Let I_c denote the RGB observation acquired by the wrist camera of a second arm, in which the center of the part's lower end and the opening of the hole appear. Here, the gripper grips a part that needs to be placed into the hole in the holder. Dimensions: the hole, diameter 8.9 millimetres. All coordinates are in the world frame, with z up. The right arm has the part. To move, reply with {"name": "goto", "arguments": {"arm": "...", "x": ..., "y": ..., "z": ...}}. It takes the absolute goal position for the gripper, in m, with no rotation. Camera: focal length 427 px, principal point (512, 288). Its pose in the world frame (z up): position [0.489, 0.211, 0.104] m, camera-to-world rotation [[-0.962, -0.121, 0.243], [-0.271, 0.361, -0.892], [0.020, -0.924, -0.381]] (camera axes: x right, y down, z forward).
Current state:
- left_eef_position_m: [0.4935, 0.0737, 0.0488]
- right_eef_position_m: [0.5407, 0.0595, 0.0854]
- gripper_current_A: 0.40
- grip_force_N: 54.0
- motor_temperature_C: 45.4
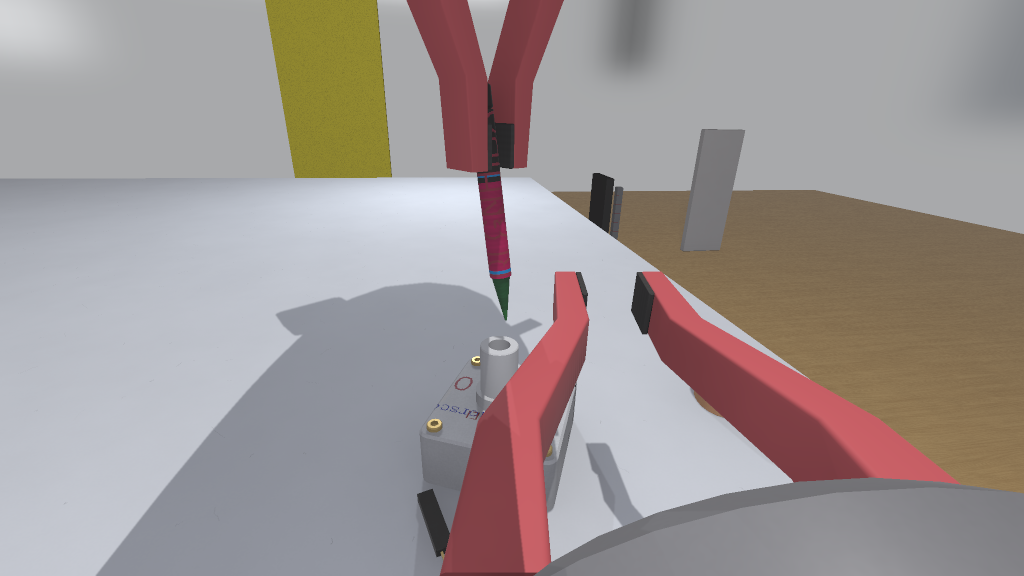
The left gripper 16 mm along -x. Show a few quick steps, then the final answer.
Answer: Now at [0.4935, 0.0737, 0.0488]
Move by [-0.0160, 0.0000, 0.0000]
x: 0.4935 - 0.0160 = 0.4775
y: 0.0737 + 0.0000 = 0.0737
z: 0.0488 + 0.0000 = 0.0488
=> {"name": "goto", "arguments": {"arm": "left", "x": 0.4775, "y": 0.0737, "z": 0.0488}}
